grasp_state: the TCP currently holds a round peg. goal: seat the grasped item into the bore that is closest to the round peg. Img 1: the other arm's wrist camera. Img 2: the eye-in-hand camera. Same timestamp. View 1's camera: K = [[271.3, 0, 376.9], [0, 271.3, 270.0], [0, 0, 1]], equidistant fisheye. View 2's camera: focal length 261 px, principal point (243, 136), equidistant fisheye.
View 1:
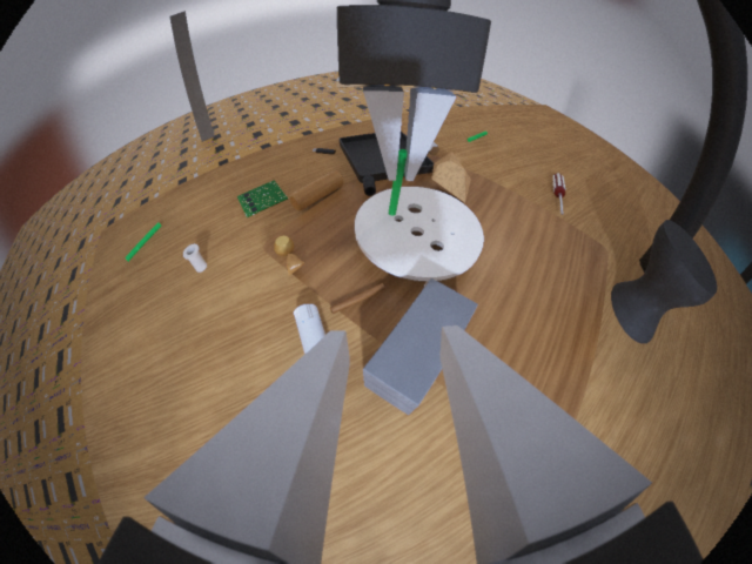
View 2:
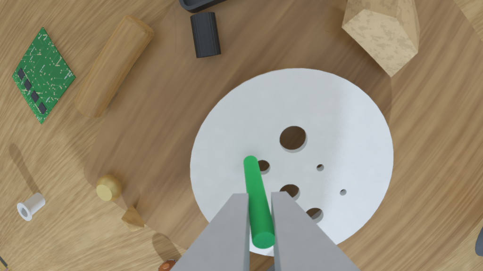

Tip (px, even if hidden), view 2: (250, 161)
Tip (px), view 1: (392, 213)
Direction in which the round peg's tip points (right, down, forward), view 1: [-0.10, 0.62, 0.78]
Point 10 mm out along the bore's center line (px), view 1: (399, 211)
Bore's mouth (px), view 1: (398, 218)
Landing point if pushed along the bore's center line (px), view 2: (250, 160)
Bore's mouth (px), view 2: (262, 167)
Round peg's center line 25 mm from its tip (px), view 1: (395, 195)

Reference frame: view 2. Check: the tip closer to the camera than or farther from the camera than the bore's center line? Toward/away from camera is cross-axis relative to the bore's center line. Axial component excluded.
Closer

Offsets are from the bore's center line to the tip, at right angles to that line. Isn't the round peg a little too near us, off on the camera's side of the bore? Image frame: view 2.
Yes
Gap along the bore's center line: 2 mm

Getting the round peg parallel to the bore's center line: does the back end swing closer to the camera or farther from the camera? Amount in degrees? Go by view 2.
1° farther
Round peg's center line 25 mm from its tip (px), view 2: (253, 179)
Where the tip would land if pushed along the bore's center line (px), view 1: (391, 215)

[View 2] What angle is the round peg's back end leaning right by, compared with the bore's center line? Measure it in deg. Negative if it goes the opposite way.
5

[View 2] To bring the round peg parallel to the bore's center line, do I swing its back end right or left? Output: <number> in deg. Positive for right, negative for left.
-5
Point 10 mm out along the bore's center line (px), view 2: (262, 174)
